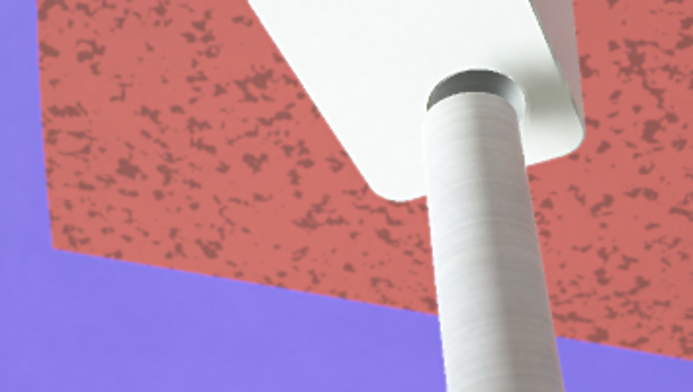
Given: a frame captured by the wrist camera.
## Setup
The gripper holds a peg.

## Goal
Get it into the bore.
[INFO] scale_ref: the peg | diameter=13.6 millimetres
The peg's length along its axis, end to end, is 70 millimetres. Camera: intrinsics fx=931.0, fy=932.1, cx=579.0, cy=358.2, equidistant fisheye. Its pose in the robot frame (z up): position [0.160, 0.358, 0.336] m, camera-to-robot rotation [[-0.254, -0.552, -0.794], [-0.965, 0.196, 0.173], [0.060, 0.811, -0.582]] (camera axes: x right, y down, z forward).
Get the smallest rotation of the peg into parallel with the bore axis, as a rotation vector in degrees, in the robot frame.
[-3, 11, 0]

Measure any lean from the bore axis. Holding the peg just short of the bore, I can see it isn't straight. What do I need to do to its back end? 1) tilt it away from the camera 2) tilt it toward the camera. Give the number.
2

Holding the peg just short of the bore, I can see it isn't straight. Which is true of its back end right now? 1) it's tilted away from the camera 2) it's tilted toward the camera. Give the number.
1

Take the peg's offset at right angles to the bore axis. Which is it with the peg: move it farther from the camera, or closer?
Move it farther from the camera, 3 mm.

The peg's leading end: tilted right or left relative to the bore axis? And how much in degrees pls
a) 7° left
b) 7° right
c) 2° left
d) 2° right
a

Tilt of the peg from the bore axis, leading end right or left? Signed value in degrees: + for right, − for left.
-7

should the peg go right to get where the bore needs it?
yes

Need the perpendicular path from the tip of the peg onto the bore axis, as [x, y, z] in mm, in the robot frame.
[-3.7, 0.0, 0.0]

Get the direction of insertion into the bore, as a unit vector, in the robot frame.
[0.00, 0.00, -1.00]

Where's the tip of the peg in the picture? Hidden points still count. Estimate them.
(469, 125)

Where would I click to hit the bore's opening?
(478, 109)

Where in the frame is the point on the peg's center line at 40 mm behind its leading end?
(504, 383)

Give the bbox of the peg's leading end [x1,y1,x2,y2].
[421, 92, 517, 155]

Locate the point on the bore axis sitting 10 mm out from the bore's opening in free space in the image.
(477, 154)

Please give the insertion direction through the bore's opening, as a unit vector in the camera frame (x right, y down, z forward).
[-0.06, -0.81, 0.58]

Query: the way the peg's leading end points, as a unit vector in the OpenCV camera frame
[-0.16, -0.89, 0.43]

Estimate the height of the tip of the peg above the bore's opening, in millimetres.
8 mm

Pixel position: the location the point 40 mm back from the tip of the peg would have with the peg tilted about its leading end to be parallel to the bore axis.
(463, 357)

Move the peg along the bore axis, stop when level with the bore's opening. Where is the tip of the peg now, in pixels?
(471, 91)
